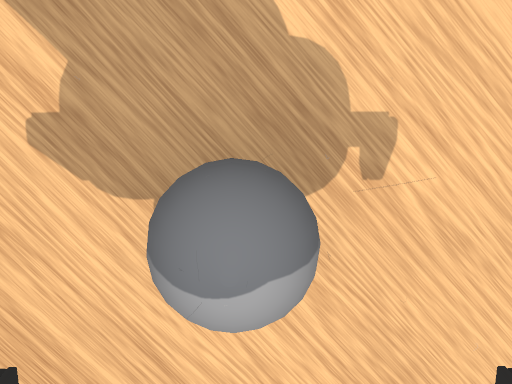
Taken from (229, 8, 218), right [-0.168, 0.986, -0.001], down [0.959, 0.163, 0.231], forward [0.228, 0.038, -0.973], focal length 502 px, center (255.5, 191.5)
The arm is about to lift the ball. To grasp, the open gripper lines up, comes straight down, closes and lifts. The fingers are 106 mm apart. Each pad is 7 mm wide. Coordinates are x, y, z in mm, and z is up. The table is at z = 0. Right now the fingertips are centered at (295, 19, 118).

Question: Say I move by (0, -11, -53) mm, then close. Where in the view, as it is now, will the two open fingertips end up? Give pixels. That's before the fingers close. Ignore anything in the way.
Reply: (60, 277) and (386, 277)

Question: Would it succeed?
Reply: No.
